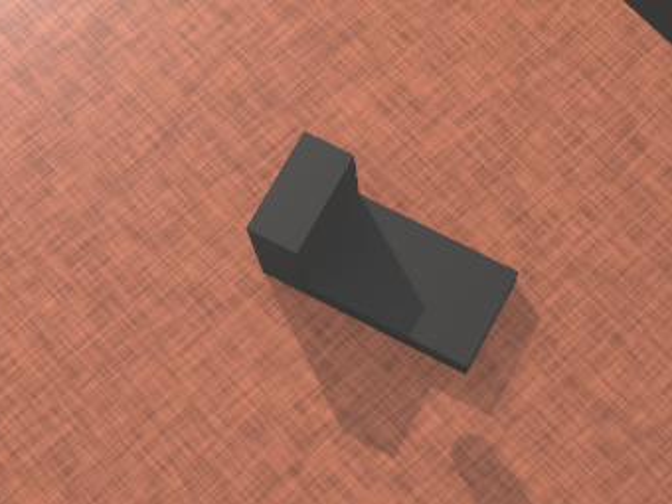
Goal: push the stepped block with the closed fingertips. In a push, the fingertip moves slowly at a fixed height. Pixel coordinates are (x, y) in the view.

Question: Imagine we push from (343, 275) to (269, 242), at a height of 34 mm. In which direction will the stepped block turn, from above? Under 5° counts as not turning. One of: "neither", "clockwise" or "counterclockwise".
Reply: clockwise
